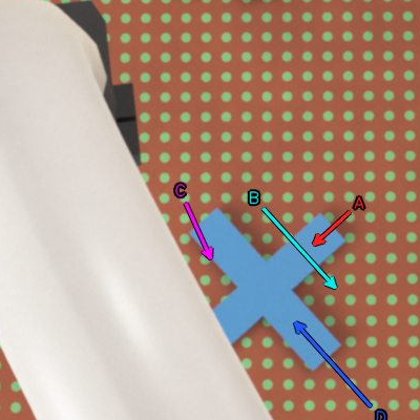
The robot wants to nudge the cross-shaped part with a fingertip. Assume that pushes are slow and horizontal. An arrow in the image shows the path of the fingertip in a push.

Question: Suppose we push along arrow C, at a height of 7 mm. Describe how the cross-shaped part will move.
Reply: It slides, and turns counterclockwise by about 10° (seen from above).
